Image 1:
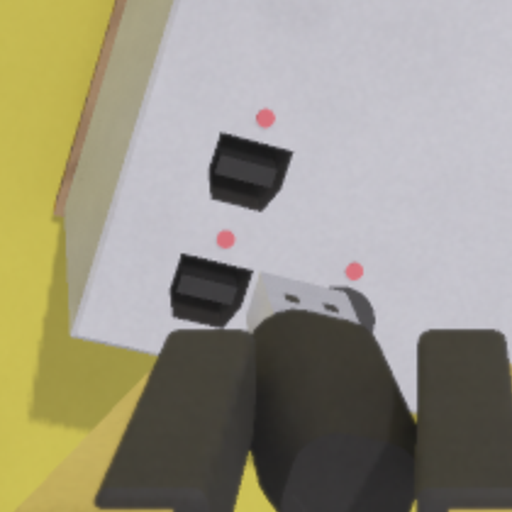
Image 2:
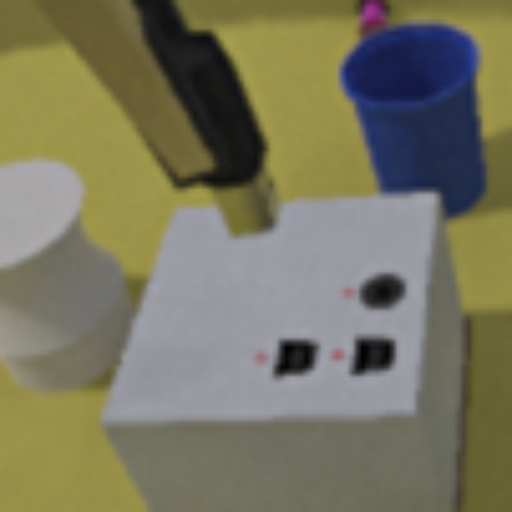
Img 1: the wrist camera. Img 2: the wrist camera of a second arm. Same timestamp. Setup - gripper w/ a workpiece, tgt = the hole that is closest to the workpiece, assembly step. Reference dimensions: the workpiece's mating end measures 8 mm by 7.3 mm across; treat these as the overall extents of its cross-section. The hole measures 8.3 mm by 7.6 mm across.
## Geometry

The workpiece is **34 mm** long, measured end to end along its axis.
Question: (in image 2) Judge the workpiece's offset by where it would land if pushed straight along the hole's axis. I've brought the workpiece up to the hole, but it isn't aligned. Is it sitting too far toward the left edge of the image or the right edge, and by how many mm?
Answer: The right edge, 1.7 mm

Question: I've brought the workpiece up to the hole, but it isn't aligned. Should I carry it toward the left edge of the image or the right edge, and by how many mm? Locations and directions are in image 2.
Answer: The left edge, 1.7 mm

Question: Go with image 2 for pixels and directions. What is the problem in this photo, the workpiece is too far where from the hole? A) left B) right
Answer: B

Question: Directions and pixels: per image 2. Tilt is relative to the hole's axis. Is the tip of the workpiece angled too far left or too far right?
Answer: Too far right

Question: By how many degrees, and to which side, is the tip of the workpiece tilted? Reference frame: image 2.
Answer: 3° to the right

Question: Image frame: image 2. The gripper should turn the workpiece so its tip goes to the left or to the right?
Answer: So the tip goes to the left.
